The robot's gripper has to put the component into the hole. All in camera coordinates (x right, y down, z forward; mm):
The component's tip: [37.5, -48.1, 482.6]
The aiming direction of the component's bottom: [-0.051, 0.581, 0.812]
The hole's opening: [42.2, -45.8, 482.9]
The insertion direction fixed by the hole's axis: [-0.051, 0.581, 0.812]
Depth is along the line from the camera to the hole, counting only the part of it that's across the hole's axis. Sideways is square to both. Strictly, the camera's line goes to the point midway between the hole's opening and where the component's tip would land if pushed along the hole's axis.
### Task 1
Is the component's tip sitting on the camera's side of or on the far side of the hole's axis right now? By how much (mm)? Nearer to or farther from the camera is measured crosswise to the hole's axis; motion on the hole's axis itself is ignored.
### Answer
0.8 mm to the far side
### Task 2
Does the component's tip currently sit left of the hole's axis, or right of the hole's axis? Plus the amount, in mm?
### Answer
5.0 mm left
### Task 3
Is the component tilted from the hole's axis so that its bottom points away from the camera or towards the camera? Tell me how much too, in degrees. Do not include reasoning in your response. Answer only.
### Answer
0.0 deg
